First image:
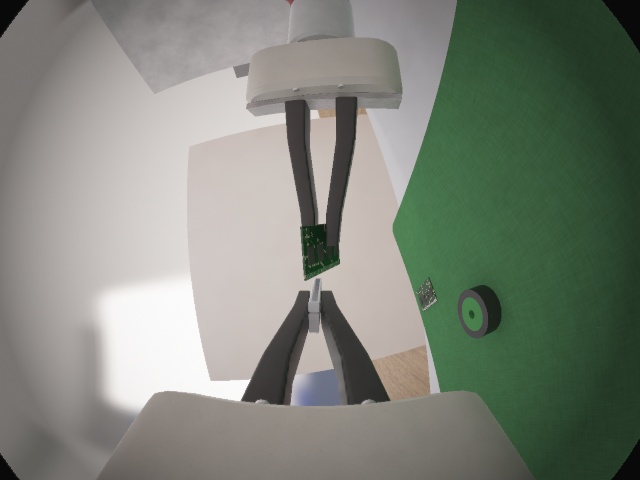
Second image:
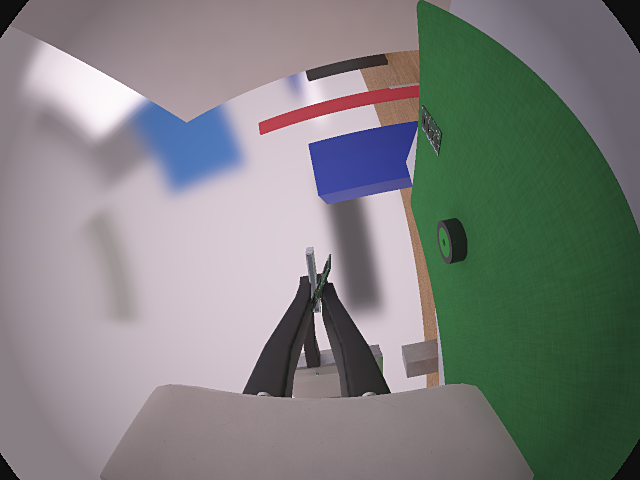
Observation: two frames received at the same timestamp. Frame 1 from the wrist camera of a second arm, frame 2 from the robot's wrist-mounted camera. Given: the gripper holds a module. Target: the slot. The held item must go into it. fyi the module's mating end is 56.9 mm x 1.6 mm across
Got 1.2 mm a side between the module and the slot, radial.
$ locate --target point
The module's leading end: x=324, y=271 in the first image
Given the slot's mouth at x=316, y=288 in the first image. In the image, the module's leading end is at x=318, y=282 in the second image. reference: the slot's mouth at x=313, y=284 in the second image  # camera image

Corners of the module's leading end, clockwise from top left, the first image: x=304, y=280, x=337, y=264, x=339, y=264, x=306, y=280
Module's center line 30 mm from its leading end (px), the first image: x=322, y=233
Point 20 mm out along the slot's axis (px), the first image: x=316, y=263
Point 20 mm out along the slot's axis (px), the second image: x=313, y=293
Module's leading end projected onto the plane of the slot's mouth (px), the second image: x=318, y=277
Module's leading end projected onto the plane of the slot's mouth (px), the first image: x=324, y=285
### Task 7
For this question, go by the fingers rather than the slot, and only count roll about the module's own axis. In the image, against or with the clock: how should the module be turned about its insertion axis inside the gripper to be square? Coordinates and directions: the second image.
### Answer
against the clock
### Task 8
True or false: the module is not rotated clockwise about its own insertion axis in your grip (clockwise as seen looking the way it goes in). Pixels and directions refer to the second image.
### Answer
False
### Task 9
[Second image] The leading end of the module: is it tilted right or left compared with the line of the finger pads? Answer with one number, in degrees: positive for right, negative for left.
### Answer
4
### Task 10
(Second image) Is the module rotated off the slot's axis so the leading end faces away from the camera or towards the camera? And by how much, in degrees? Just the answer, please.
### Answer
Towards, 1°
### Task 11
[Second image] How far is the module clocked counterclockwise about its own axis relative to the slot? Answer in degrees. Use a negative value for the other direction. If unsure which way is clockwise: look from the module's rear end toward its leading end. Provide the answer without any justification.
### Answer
-27
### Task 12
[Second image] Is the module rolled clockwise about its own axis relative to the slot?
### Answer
Yes
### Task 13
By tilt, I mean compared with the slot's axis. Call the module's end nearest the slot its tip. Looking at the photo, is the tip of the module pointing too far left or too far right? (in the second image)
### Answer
It's pointing too far right.
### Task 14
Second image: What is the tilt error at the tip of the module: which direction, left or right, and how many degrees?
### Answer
Right, 4°
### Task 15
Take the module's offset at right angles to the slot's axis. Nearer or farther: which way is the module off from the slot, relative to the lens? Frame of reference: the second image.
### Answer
Nearer
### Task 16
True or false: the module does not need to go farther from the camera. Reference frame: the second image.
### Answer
False
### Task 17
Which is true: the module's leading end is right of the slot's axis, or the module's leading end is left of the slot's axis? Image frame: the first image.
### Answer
Right
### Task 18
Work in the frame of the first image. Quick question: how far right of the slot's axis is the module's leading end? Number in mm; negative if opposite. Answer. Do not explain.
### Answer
6.1
